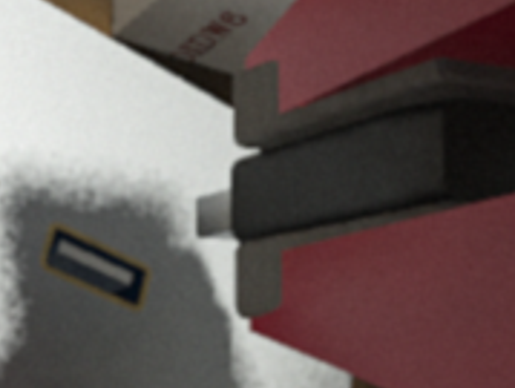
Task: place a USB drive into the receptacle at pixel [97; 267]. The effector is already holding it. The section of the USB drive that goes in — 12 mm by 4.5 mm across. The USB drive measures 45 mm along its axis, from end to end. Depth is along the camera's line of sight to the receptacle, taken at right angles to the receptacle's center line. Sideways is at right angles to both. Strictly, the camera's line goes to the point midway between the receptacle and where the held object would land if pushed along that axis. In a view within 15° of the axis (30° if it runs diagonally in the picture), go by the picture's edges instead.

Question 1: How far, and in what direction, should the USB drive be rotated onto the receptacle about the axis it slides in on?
21 degrees clockwise

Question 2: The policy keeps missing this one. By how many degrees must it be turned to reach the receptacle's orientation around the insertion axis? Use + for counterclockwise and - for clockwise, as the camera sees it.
-21°

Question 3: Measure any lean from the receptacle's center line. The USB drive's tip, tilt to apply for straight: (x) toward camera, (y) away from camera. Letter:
x

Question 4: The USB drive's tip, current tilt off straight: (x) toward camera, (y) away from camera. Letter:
y

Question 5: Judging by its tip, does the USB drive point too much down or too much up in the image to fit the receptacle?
up

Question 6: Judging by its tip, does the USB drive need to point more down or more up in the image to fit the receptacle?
down

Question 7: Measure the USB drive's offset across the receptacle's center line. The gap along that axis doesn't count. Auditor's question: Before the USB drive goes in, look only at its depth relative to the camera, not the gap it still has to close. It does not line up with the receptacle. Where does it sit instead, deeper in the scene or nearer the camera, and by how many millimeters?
Deeper in the scene, 9.0 mm
